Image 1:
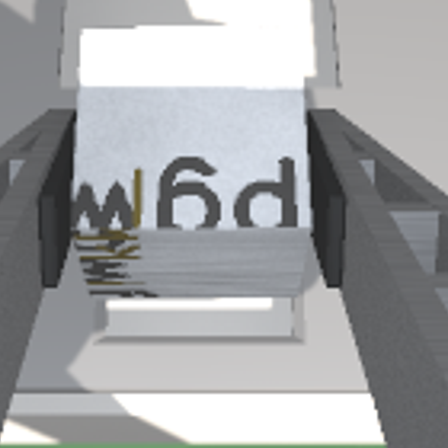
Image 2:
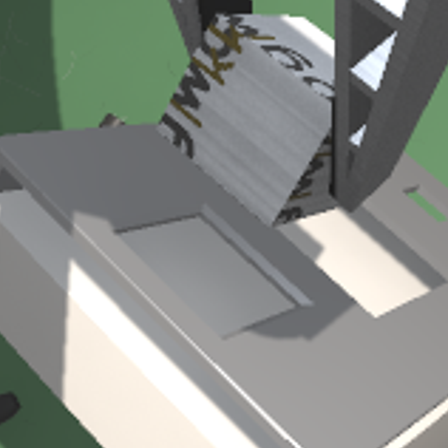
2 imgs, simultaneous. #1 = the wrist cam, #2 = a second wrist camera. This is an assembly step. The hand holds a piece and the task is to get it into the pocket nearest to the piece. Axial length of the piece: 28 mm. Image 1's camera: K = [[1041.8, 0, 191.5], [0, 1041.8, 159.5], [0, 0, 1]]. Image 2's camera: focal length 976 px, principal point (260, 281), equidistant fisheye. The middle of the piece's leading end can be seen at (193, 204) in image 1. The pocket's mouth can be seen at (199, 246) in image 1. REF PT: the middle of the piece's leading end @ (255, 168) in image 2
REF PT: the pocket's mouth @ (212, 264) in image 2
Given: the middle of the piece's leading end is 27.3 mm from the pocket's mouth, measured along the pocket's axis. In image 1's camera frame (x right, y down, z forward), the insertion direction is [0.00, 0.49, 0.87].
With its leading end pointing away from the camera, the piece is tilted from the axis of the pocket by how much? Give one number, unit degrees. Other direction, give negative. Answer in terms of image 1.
+2.1
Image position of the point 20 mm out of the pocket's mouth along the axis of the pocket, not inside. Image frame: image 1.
(200, 198)
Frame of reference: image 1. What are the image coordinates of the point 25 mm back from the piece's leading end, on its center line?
(191, 132)
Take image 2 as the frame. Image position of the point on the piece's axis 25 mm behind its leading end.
(312, 71)
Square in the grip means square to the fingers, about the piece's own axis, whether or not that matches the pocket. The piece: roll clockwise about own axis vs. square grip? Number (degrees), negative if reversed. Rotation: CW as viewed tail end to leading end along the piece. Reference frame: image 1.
0.0
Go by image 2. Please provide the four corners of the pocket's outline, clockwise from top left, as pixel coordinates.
(114, 226), (204, 207), (304, 300), (222, 332)
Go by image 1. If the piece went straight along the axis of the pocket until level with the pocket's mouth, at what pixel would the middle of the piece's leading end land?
(193, 270)
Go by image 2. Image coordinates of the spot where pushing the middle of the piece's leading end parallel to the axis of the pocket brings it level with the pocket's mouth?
(196, 264)
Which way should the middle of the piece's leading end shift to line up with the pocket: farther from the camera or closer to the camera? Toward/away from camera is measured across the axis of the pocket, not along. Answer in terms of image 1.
Farther
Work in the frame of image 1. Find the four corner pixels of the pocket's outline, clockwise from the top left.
(111, 166), (286, 166), (294, 332), (104, 332)
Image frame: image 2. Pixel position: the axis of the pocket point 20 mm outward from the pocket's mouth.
(255, 196)
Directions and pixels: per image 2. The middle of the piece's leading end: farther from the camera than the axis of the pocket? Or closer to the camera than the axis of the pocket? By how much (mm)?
Closer, 4.1 mm
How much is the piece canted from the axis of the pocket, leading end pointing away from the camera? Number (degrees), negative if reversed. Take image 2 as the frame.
+1.6
